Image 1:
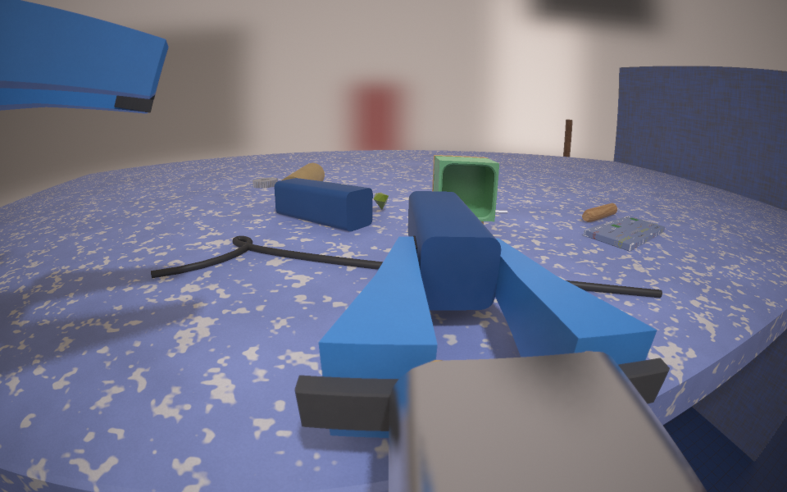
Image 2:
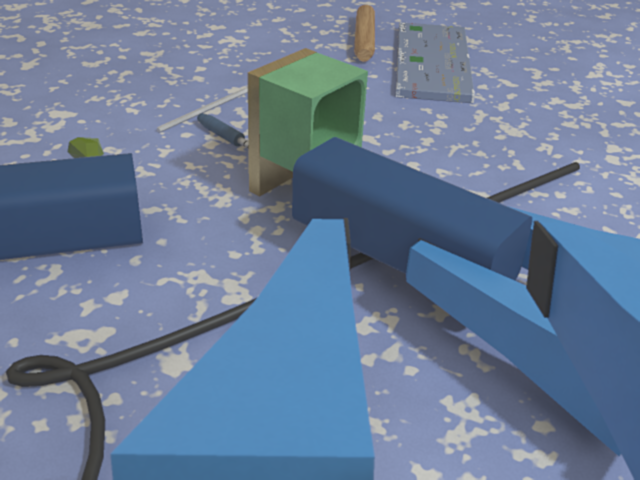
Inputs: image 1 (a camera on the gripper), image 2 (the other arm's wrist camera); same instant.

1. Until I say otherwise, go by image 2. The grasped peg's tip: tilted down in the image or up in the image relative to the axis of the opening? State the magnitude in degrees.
down, 1°

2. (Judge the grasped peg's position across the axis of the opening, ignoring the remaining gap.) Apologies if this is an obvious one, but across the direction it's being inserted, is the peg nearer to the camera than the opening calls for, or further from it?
nearer

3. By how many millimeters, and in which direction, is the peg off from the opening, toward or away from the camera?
10 mm toward the camera

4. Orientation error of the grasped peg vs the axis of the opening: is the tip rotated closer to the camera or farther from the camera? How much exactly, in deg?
closer, 1°

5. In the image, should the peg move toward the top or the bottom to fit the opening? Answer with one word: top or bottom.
top

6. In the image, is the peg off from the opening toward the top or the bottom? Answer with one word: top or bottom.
bottom

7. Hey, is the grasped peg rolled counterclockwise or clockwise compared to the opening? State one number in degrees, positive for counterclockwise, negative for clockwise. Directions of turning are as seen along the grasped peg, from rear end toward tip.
0
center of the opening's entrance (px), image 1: x=468, y=191
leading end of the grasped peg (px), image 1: x=433, y=215
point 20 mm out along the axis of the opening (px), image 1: x=474, y=198
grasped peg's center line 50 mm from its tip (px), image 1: x=444, y=241
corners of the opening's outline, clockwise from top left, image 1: x=443, y=164, x=495, y=166, x=491, y=218, x=440, y=216
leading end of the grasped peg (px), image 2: x=315, y=178
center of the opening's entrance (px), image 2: x=338, y=124
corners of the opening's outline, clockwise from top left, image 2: x=315, y=102, x=364, y=77, x=359, y=145, x=312, y=172
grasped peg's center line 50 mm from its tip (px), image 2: x=414, y=222
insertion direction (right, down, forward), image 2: [-0.77, -0.40, 0.50]
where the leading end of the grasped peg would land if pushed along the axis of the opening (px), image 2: x=304, y=173
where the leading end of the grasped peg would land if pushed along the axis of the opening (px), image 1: x=432, y=213
